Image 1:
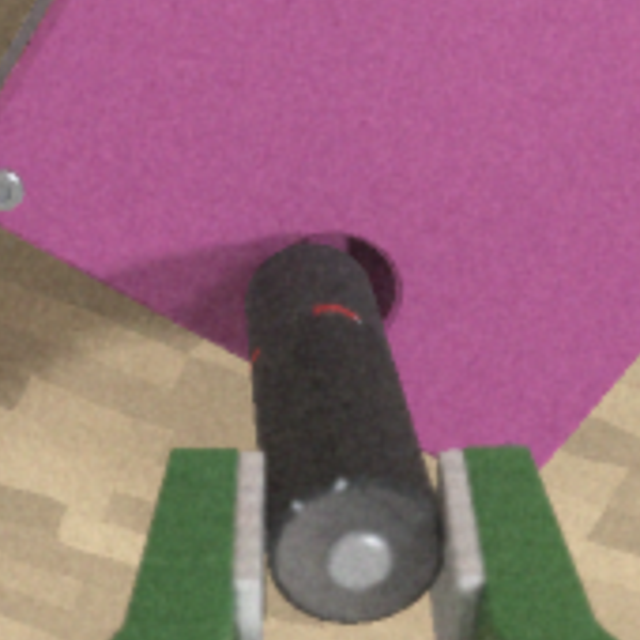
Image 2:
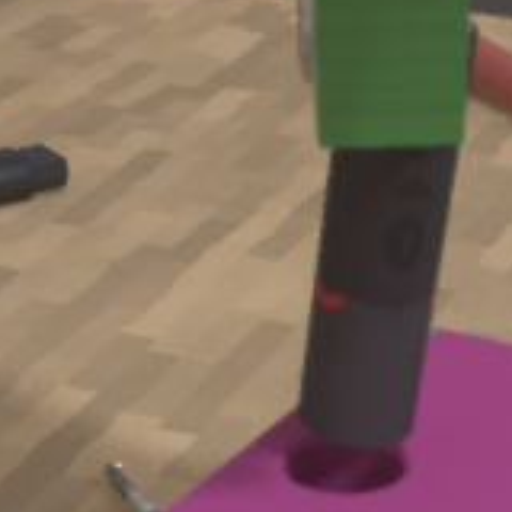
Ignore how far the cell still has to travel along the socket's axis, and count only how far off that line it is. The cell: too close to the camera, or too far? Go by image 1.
Too close
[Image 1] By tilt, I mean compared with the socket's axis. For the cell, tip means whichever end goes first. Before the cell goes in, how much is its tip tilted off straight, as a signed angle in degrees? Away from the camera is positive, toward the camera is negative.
+6°
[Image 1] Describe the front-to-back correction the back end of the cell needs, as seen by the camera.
Leaning away from the camera
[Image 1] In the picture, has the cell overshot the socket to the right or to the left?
It has overshot to the left.
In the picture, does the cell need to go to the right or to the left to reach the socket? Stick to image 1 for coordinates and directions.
It needs to go to the right.
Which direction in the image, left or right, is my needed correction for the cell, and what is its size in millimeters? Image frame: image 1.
Right, 2.7 mm
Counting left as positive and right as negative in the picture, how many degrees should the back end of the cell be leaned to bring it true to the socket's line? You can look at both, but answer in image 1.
4°
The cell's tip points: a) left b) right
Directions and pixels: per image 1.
a
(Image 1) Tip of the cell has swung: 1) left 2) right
1
